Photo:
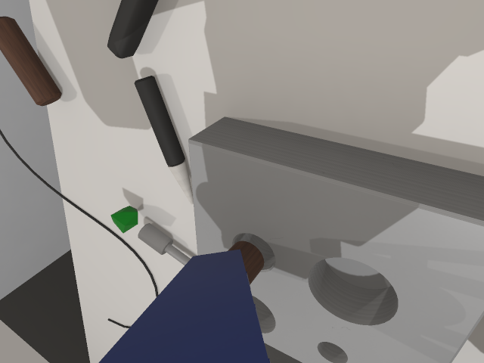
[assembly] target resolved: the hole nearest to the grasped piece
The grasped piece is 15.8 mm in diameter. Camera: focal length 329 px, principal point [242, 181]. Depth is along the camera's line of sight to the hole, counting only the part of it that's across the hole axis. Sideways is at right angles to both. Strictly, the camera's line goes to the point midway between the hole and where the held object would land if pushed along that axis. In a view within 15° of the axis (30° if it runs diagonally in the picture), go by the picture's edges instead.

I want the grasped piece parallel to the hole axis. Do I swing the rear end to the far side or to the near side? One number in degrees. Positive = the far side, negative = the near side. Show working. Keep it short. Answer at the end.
If it were straight, the grasped piece would be seen about 51° from end-on
It's seen about 46° from end-on
Its rear end leans 51 - 46 = 5° to the near side, so its tip points to the far side
So: 5
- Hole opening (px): [253, 253]
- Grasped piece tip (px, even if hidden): [249, 254]
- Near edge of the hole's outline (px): [262, 240]
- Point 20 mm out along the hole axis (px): [229, 285]
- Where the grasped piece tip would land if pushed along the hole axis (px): [252, 251]
